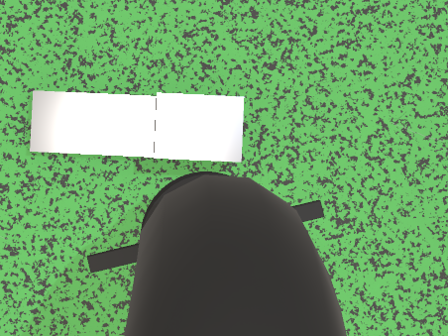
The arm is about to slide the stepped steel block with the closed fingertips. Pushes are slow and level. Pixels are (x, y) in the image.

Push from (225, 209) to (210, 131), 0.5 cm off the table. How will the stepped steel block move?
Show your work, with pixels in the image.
In the image, it goes mostly up.
The center of mass is at (166, 126).
The push's line passes right of the center of mass.
Pushing up, right of the center of mass, turns it counterclockwise.
Answer: It slides, and turns counterclockwise by about 20° (seen from above).
